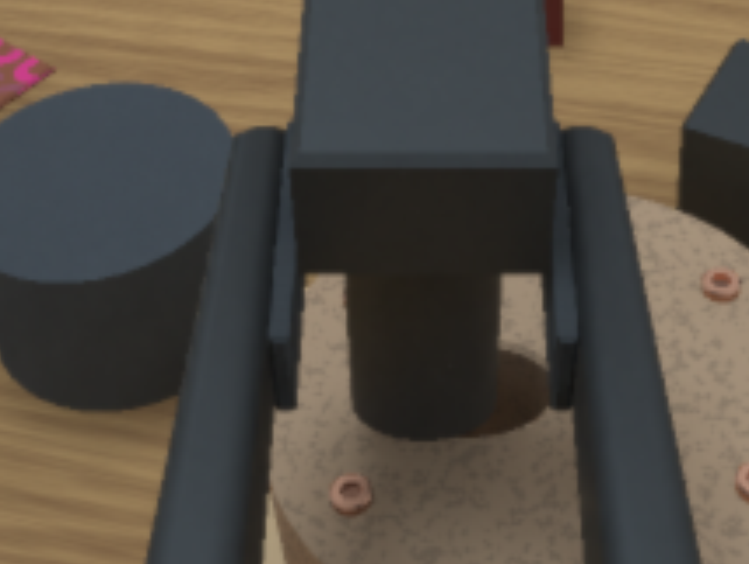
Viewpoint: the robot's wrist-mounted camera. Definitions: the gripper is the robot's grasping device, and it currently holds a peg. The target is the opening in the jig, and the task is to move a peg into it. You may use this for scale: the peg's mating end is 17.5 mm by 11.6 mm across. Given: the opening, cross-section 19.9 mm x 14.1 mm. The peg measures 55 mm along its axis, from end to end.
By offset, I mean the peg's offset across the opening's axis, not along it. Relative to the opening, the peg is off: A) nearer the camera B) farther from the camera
A
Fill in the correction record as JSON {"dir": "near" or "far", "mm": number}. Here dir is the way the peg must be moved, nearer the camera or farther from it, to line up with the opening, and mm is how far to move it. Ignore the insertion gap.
{"dir": "far", "mm": 4.5}
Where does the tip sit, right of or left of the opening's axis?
Left
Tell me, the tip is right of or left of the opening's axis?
Left
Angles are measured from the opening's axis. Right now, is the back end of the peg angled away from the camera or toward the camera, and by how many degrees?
Toward the camera, 4 degrees
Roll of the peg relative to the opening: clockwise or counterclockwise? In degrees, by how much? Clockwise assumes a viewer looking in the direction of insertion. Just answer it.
0°
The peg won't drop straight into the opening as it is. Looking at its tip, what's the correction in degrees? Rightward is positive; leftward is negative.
+3°
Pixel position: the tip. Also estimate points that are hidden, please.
(423, 402)
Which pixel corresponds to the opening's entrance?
(473, 386)
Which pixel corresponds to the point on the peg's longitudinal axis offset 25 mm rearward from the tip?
(423, 269)
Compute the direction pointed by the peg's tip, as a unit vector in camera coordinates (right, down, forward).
[0.00, 0.72, 0.69]
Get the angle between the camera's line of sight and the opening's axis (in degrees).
39
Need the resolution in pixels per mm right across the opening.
8.1
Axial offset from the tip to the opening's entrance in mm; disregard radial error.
3.4 mm
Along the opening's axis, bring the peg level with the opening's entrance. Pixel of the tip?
(425, 420)
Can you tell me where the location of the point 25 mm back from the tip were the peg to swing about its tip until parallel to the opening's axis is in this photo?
(409, 258)
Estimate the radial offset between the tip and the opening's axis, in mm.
7.6
